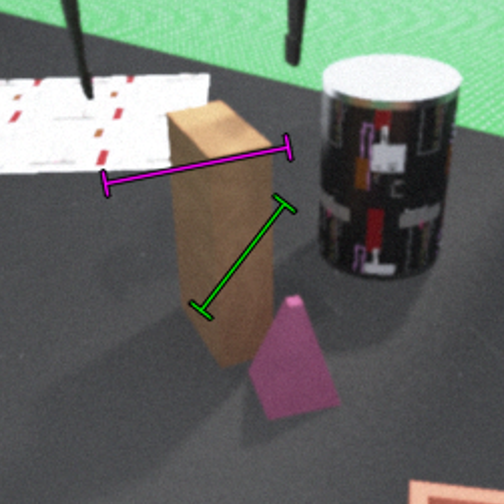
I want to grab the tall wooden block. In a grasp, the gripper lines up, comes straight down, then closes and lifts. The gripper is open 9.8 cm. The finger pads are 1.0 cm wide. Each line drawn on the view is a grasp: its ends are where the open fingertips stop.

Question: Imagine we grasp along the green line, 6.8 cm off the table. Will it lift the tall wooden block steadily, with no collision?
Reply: No
